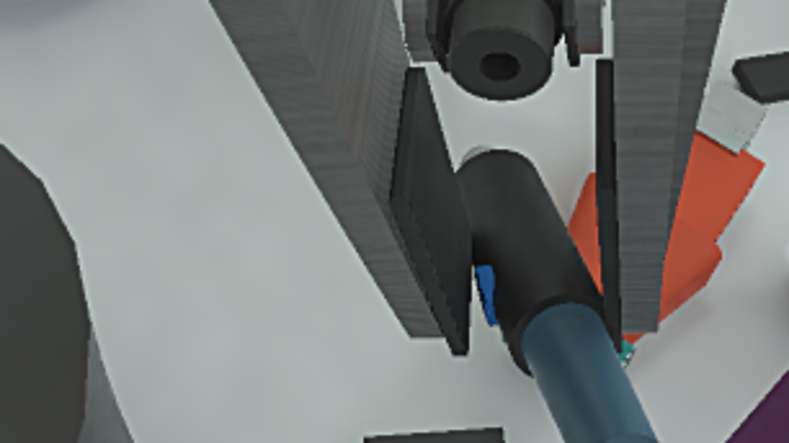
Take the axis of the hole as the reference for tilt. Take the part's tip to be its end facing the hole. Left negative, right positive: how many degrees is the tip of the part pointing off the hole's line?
-14.0°
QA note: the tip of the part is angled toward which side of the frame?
Left
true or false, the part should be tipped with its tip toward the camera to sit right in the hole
true
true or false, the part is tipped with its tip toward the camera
false
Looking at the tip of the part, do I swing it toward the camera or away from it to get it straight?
Toward
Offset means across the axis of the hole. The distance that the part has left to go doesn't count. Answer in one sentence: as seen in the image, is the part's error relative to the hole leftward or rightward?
Its error is leftward.
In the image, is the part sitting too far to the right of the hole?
No
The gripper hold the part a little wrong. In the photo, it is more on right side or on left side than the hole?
Left side
